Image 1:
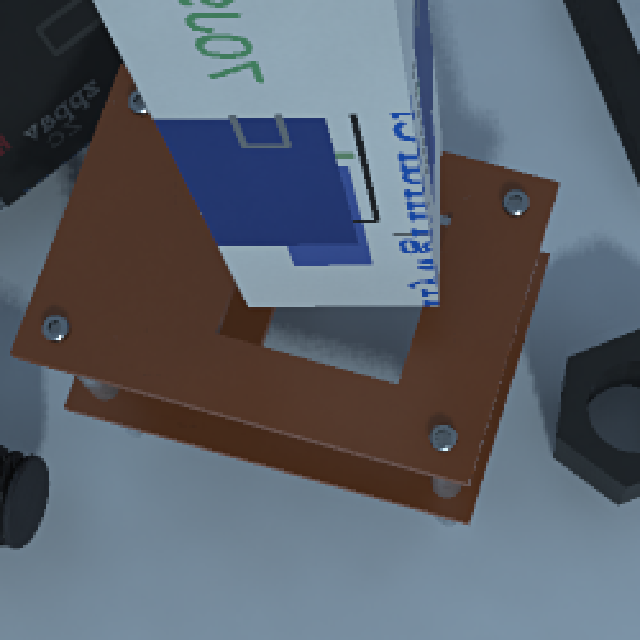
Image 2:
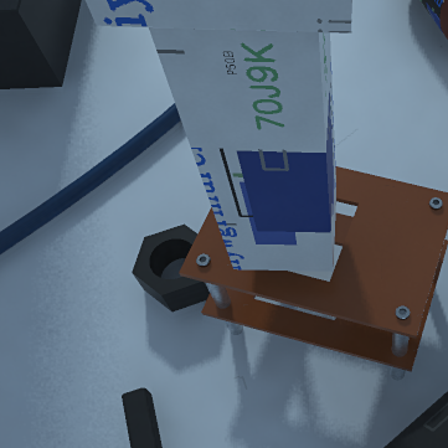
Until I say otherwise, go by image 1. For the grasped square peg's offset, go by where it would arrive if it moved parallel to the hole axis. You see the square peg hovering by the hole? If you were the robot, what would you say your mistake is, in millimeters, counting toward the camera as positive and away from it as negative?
-4 mm
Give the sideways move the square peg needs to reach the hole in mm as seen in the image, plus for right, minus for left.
-3 mm
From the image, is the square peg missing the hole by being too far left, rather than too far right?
No
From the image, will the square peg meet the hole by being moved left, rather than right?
Yes
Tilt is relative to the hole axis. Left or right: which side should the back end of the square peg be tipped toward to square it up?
Right
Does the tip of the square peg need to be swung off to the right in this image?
No.
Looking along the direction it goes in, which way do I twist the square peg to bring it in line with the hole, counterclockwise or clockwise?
Twist it 16° clockwise.
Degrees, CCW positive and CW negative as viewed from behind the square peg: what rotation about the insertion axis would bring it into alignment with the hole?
-16°
